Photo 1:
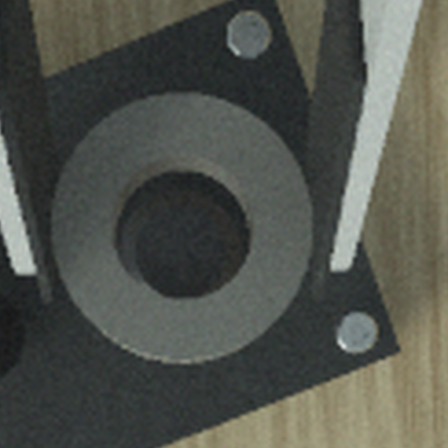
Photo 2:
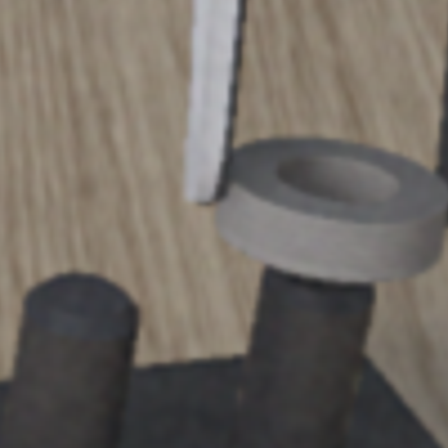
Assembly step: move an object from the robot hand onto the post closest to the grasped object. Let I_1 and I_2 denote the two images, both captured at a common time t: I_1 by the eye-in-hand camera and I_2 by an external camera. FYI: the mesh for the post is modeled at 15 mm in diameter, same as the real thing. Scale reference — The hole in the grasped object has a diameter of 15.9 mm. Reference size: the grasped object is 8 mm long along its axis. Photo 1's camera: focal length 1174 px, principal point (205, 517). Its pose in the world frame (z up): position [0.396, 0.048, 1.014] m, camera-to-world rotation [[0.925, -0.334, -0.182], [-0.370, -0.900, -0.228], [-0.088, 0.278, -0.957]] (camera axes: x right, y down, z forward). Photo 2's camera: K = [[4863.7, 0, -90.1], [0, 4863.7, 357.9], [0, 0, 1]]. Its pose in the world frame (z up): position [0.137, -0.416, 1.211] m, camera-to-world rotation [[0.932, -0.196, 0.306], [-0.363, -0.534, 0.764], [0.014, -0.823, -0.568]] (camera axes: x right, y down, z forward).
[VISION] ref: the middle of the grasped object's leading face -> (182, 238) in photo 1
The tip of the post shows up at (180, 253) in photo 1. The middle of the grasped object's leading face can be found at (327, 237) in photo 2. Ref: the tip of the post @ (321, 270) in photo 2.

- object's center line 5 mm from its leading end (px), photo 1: (182, 232)
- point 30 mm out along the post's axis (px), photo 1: (180, 258)
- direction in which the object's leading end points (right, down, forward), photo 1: [-0.02, -0.09, 1.00]
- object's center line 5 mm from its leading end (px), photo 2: (333, 201)
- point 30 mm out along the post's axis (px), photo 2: (362, 65)
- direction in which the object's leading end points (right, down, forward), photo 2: [-0.12, 0.91, 0.40]
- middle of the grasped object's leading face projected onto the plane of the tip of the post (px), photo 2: (322, 263)
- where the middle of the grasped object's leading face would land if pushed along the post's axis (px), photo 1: (182, 238)

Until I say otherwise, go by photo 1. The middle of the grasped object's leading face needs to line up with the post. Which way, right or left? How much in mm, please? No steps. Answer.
0.3 mm left

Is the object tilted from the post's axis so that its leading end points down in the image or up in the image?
down

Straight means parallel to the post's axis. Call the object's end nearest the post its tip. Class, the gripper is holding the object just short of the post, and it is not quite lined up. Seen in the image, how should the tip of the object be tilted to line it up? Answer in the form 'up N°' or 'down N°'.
up 9°

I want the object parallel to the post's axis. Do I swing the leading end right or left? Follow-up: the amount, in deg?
0 degrees

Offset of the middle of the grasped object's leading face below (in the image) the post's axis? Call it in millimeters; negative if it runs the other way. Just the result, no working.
-1.8

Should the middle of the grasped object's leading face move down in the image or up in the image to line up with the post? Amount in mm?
1.8 mm down
